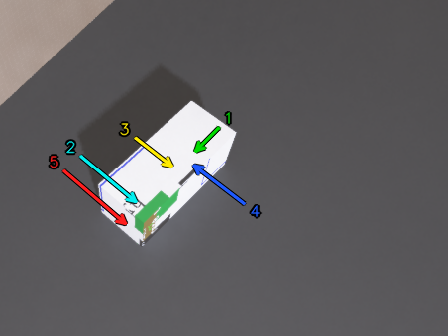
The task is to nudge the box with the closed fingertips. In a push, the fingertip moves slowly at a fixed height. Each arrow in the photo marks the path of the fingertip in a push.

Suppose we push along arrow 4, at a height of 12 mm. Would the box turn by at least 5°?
Yes.
